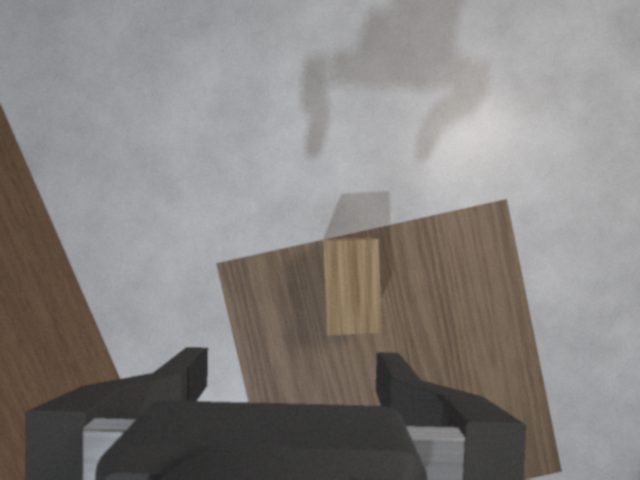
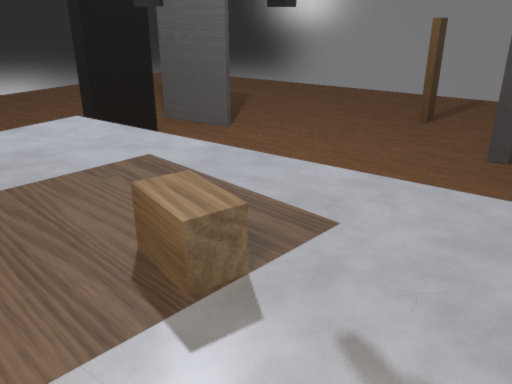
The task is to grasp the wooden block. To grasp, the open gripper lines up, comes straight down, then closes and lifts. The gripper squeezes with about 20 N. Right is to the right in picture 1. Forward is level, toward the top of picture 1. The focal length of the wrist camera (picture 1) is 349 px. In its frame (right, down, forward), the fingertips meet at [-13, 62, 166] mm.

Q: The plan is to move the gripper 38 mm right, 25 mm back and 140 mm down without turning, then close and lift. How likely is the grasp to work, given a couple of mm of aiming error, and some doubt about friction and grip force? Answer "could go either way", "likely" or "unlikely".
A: could go either way

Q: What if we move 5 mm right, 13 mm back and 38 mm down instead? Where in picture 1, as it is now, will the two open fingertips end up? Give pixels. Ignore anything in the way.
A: [236, 363] and [373, 366]

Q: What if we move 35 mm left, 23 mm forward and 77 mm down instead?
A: [192, 290] and [307, 293]

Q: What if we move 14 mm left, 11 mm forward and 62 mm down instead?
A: [216, 312] and [339, 316]

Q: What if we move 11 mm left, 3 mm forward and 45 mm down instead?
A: [213, 332] and [345, 336]

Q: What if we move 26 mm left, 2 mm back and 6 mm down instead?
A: [157, 365] and [320, 369]

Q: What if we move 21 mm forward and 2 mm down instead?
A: [209, 320] and [375, 325]

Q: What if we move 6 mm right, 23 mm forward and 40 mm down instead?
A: [238, 301] and [374, 305]

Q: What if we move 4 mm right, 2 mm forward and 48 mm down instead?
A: [240, 332] and [370, 336]
